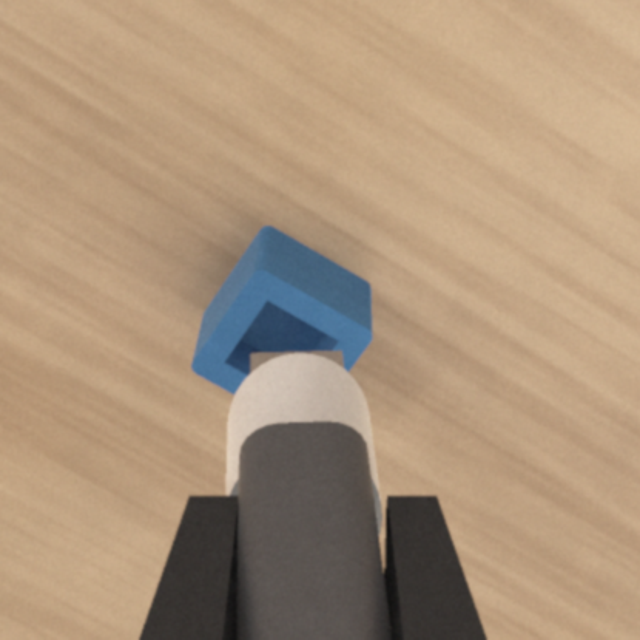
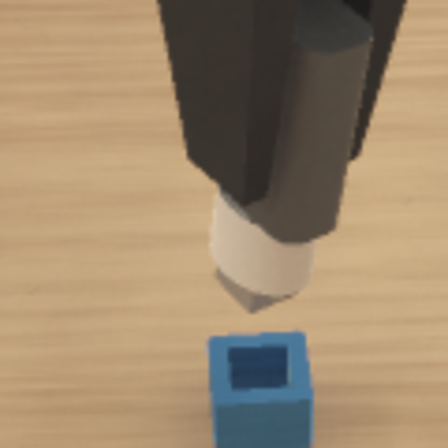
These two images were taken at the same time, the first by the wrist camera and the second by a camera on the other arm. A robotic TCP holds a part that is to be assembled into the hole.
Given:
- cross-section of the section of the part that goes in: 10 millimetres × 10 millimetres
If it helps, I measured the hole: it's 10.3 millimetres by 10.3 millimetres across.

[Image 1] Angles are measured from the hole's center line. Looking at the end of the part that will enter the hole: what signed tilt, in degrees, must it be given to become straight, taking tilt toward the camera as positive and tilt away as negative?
-5°
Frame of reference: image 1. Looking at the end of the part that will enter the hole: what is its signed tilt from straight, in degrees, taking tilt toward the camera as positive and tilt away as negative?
5°
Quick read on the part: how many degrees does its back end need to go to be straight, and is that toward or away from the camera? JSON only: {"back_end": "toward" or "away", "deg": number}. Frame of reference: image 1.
{"back_end": "toward", "deg": 5}
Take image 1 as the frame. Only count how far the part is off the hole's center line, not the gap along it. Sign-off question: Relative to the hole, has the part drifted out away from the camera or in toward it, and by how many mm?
In toward the camera, 4 mm
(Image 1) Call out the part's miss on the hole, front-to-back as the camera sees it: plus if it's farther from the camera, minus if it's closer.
-4 mm
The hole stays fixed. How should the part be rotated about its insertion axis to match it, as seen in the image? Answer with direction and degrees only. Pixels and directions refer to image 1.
clockwise 32 degrees
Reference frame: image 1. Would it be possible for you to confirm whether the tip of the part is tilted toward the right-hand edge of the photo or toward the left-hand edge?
It is tilted toward the left-hand edge.
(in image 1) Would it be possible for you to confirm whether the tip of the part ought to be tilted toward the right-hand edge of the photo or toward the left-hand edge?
It ought to be tilted toward the right-hand edge.
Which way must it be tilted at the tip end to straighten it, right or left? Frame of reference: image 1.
right
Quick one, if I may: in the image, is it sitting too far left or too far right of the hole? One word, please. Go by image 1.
right
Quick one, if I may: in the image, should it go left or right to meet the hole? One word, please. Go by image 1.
left
